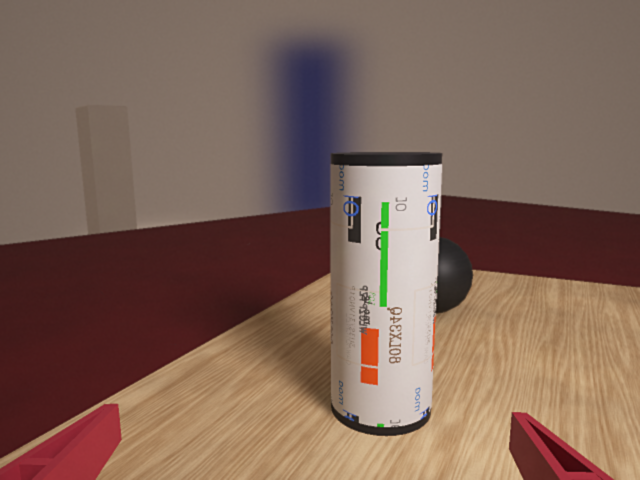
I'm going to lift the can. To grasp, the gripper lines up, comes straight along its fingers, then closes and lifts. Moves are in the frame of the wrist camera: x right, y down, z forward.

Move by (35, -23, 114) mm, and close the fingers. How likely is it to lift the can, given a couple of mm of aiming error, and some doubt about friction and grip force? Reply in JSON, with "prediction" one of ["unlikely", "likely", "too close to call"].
{"prediction": "likely"}

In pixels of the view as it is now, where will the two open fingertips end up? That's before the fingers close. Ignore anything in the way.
(284, 290) and (491, 292)

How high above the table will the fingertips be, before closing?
67 mm

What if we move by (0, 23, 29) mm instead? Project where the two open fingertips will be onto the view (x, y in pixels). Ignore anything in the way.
(156, 458) and (474, 466)

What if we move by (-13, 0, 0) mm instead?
(71, 421) and (459, 430)

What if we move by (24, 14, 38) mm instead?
(235, 421) and (538, 428)

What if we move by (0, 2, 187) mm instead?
(237, 317) and (396, 319)
